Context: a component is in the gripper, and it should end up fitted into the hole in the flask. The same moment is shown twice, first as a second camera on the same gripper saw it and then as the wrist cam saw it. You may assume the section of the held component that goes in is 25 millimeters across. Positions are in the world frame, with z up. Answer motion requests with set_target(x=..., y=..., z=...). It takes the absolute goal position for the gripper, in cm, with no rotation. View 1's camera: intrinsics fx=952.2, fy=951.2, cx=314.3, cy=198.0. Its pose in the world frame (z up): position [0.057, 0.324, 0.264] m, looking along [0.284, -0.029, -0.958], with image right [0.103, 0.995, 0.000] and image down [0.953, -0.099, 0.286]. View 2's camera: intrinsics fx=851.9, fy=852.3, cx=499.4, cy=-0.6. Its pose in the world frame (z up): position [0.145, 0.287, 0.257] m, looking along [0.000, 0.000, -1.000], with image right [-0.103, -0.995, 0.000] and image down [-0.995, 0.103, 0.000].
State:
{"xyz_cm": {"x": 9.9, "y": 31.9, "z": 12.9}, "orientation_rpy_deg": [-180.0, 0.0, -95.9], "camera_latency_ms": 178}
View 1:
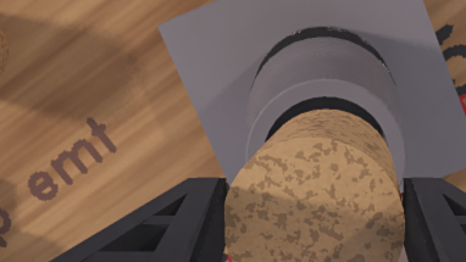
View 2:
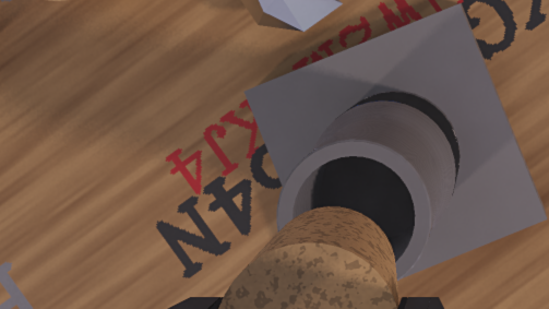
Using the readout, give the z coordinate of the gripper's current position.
12.9 cm
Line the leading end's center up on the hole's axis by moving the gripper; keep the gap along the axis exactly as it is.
set_target(x=10.2, y=31.9, z=12.9)
